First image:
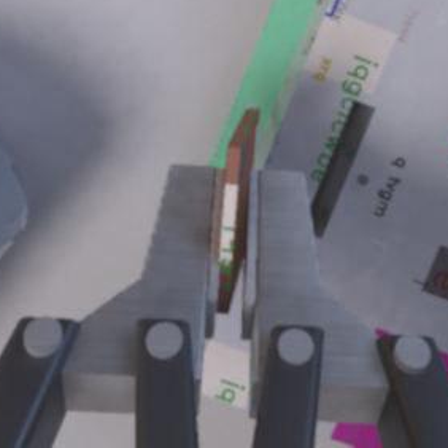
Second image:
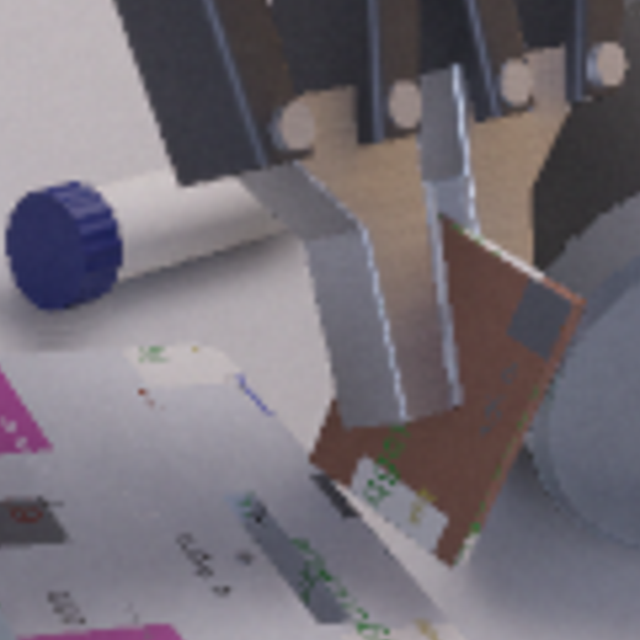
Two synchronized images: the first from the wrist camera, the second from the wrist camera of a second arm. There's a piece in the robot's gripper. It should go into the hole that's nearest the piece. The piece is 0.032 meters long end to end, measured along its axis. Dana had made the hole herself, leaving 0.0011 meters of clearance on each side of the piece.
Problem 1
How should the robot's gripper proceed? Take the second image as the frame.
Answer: Tilt the piece's tail end 5.7° to the left and 4.0° toward the viewer, pivoting on its leading end. Roll it 17.3° clockwise, as seen from its tail end. Move the piece 9.3 mm to the left and 13.2 mm toward the viewer. Then guide it straight in.
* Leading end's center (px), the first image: (249, 170)
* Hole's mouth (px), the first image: (337, 170)
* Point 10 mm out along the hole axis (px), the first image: (345, 188)
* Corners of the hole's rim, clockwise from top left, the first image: (354, 99), (375, 108), (321, 239), (299, 231)
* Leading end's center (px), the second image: (383, 513)
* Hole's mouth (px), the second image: (284, 555)
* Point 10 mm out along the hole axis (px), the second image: (306, 477)
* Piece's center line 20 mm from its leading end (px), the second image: (451, 354)
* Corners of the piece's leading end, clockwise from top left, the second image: (307, 461), (319, 459), (463, 567), (451, 570)
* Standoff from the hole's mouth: 0.7 mm
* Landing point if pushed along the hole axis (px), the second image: (382, 518)
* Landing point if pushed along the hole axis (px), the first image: (249, 169)
